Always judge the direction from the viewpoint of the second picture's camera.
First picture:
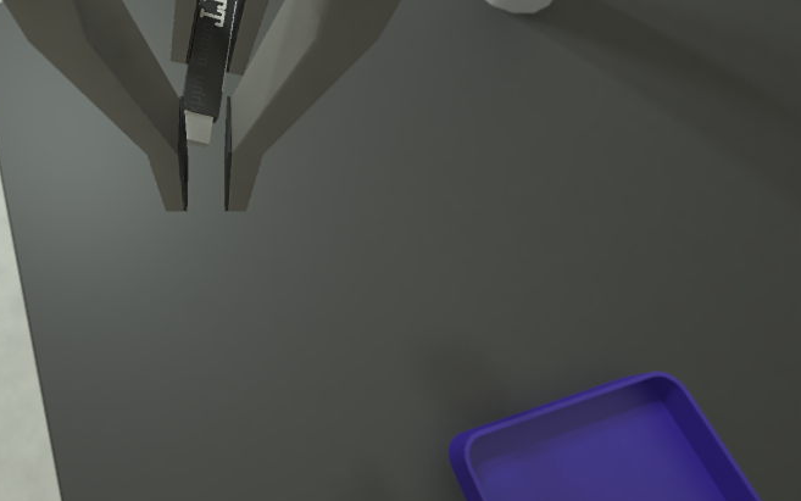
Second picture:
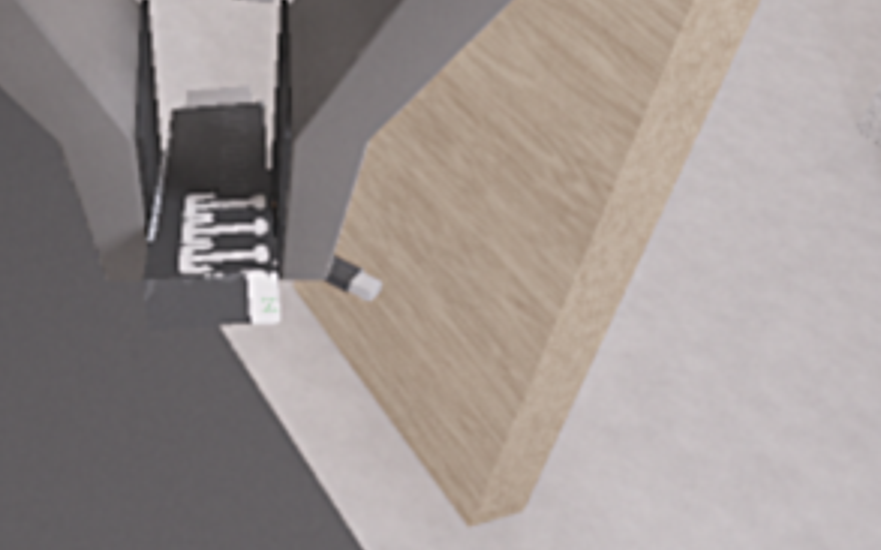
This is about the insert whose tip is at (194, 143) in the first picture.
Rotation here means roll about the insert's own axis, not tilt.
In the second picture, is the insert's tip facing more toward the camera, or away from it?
Away
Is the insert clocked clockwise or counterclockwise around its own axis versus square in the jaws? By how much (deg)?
5 deg counterclockwise
